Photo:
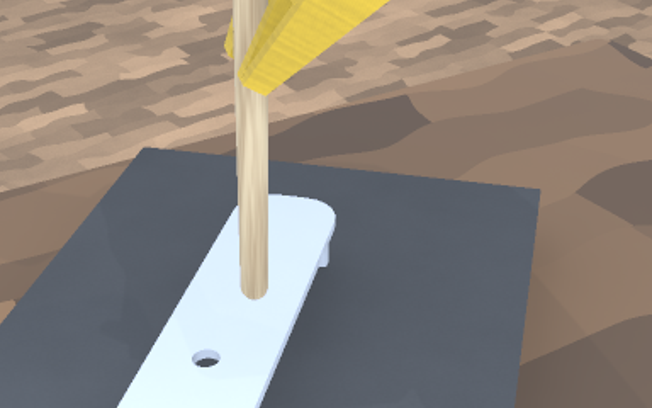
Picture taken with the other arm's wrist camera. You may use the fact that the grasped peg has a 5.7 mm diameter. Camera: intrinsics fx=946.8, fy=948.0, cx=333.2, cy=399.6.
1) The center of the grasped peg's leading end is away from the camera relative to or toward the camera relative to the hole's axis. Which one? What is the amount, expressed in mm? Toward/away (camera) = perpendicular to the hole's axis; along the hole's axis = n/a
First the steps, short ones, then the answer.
Lower end at [254, 296], hole at [206, 358]
Gap along the axis ≈ 11.9 mm
Pushed straight in, it lands at [257, 341]
Its miss has a component of 12.7 px away from the camera
Scale that way ≈ 2.9 px/mm
Offset = 12.7 / 2.9 = 4.4 mm
Final answer: Away, 4.4 mm

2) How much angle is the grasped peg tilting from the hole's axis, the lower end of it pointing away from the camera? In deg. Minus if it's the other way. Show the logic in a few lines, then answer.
Lower end at [254, 296]
50 mm back along its center line: [251, 76]
If it were straight, that would be at [238, 58]
The difference has a component of 15.9 px toward the camera
At about 2.36 px/mm, that's 15.9 / 2.36 = 6.7 mm
Its top leans asin(6.7 / 50) = 8° that way, so its lower end points away from the camera
Final answer: 8

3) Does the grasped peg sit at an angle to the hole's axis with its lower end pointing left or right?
Left

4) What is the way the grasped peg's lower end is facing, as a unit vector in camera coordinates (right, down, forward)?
[-0.05, 0.66, 0.75]

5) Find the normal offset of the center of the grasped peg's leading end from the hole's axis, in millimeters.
12.1 mm
